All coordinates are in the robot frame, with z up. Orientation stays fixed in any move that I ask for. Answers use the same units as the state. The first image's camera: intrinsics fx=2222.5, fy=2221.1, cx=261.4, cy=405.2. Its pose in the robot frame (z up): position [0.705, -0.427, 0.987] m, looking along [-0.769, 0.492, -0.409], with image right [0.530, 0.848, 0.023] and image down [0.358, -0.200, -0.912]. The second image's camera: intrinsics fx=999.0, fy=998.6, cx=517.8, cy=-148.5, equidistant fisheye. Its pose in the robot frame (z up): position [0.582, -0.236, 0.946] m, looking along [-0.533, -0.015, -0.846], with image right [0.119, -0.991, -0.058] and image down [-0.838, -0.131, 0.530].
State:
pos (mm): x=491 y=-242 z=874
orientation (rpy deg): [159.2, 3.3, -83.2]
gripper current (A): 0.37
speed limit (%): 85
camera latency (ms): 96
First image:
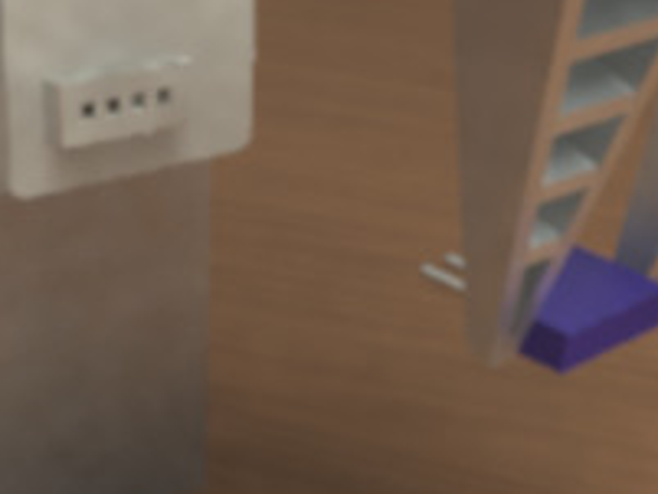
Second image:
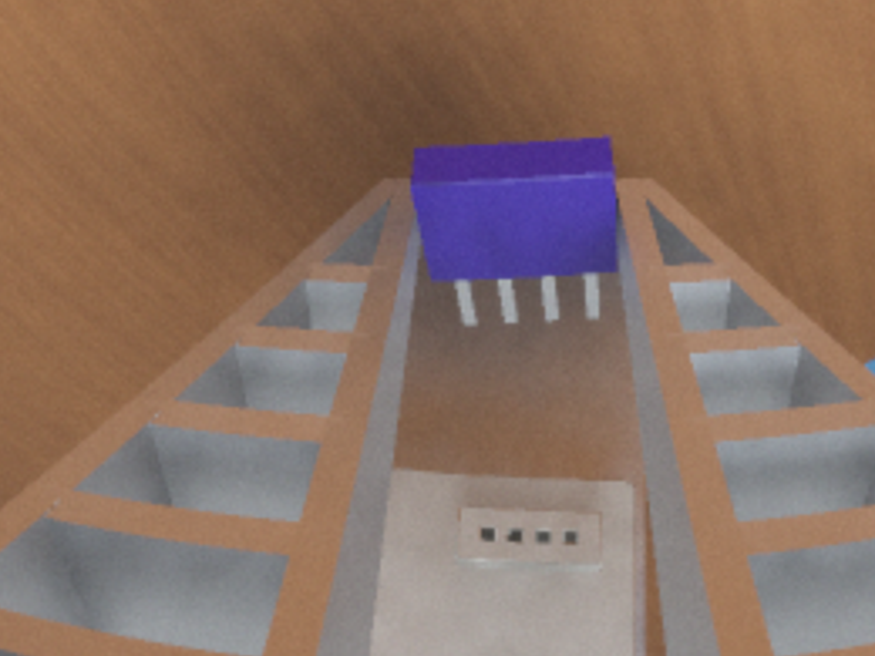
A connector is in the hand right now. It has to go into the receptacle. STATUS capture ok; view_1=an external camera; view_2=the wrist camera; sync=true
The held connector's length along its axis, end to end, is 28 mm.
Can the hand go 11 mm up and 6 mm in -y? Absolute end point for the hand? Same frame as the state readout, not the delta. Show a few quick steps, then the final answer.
Now at x=491 y=-242 z=874
Move by x=0 y=-6 z=11
x: 491 + 0 = 491
y: -242 - 6 = -248
z: 874 + 11 = 885
So: x=491 y=-248 z=885
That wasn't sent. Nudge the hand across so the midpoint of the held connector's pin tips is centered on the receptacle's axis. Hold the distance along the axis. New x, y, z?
x=491 y=-242 z=877
